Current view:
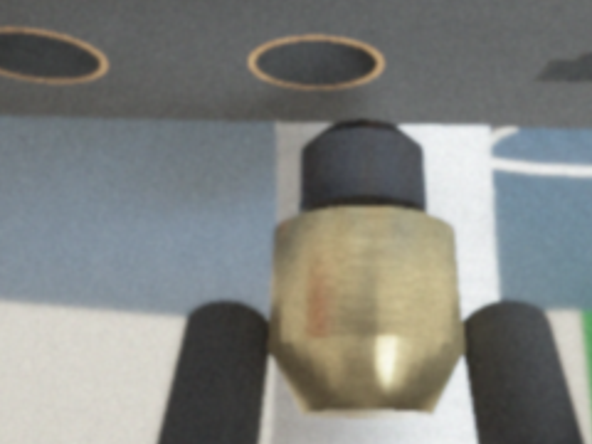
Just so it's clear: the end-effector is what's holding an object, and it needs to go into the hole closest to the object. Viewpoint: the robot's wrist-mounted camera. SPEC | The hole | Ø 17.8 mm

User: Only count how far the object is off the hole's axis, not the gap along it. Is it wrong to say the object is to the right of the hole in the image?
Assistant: No
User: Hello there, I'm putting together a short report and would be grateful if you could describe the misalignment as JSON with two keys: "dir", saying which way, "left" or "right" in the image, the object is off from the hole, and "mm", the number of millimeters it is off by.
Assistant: {"dir": "right", "mm": 6.5}
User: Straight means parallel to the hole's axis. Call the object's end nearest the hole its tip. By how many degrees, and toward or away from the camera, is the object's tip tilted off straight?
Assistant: 7 degrees, away from the camera.
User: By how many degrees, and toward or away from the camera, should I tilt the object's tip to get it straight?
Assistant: 7 degrees, toward the camera.
